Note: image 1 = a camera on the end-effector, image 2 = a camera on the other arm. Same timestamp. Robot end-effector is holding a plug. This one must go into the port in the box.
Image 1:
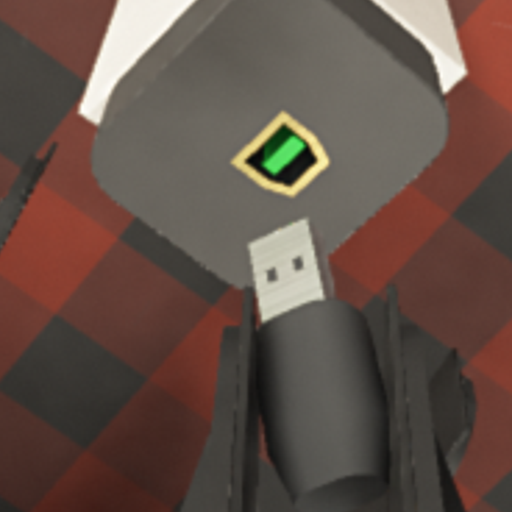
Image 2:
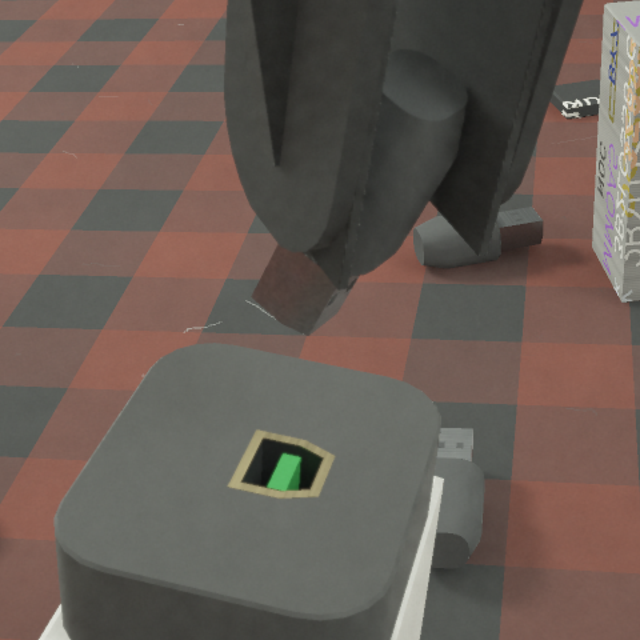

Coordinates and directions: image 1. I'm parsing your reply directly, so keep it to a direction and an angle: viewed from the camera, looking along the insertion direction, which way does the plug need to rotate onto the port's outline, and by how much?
counterclockwise 19°
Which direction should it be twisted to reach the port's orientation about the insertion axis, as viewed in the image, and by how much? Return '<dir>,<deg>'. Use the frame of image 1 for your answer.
counterclockwise,19
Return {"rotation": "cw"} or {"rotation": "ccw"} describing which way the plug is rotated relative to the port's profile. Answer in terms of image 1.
{"rotation": "cw"}
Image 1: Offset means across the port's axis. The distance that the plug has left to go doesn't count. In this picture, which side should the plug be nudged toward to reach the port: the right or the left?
It should be nudged toward the left.
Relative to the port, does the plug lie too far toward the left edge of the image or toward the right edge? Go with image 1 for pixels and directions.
It lies too far toward the right edge.
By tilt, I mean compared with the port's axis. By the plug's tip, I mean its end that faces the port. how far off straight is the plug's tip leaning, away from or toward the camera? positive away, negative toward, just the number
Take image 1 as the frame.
-20°
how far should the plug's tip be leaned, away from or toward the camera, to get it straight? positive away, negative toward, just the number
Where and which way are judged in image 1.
+20°
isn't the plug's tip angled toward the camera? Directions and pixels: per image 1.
yes
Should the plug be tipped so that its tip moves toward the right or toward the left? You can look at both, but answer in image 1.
Its tip should move toward the right.
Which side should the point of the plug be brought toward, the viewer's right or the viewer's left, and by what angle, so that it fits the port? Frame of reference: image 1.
The viewer's right, 11°
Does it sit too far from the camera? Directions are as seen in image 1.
No.
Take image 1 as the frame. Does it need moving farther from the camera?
Yes.
